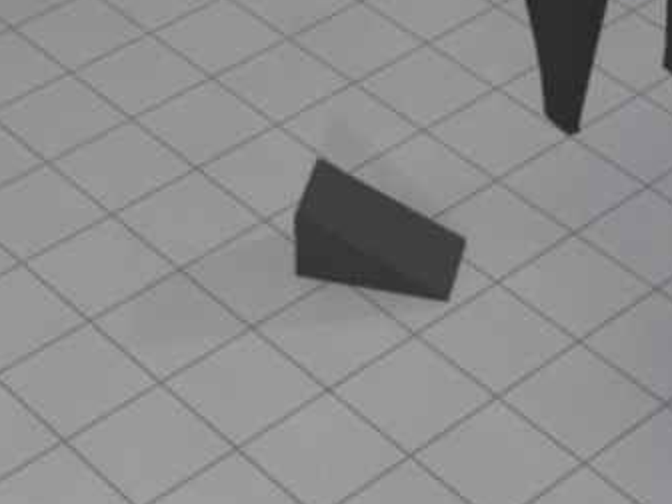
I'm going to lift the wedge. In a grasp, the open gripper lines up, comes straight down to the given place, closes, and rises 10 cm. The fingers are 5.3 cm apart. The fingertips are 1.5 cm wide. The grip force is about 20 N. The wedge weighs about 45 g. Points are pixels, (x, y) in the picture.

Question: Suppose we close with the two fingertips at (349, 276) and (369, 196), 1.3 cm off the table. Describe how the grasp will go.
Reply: It's held firmly, and lifts cleanly.
